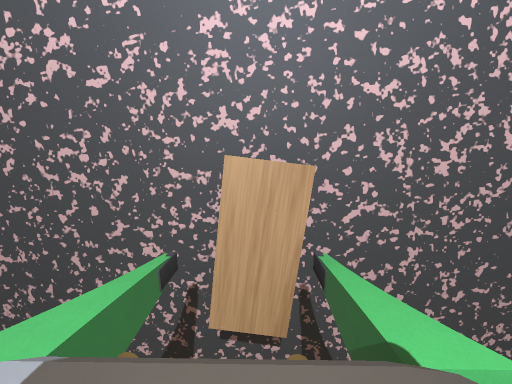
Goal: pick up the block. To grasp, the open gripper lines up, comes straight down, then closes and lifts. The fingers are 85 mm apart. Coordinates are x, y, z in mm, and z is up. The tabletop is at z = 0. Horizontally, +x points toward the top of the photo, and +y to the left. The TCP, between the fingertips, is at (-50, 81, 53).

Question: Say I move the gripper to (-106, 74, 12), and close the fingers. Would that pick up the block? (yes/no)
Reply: yes

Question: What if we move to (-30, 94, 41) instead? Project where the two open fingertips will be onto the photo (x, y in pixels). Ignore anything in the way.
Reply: (164, 223) and (291, 222)

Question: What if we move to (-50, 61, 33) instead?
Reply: (217, 246) and (334, 246)

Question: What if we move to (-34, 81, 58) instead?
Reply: (171, 238) and (317, 238)

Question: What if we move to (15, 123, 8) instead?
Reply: (145, 157) and (249, 156)

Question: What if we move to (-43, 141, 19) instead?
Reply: (121, 229) and (226, 229)

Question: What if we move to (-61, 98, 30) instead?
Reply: (169, 257) and (281, 257)
